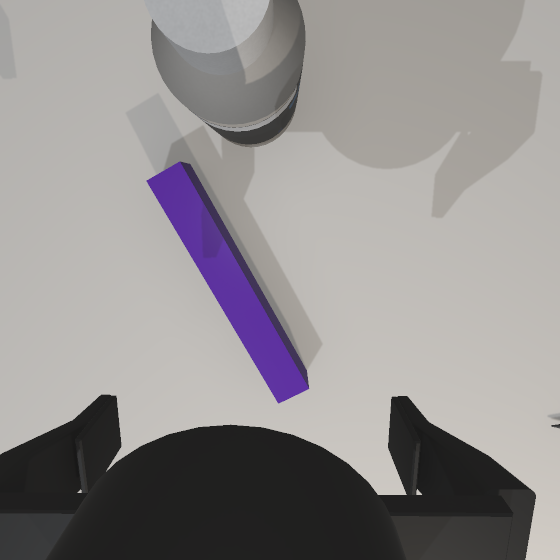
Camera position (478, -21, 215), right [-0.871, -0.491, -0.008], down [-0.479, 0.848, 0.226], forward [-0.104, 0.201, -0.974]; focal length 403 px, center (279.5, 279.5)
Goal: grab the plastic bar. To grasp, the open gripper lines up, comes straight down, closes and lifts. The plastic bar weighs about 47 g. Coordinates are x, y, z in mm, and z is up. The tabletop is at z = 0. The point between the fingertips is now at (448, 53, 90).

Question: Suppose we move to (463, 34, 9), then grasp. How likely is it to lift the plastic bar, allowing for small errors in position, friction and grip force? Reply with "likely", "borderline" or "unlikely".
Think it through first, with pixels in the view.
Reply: Open fingertips: (168, 293) and (345, 293)
Their height above the table: 9 mm
Way in: clear.
The fingers overlap it by 13 mm from their tips.
Width at the pads: 29 mm
Once gripped, the pads press on it head-on.
Weight: about 47 g
Center of mass: (235, 285), 6 mm horizontally from the middle of where it's gripped
The pads can hold that.
Answer: likely

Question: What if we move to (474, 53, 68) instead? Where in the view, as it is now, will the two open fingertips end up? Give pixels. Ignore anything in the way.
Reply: (81, 359) and (319, 360)

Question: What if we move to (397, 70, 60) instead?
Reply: (235, 463) and (448, 464)

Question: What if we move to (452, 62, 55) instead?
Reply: (135, 387) and (350, 388)
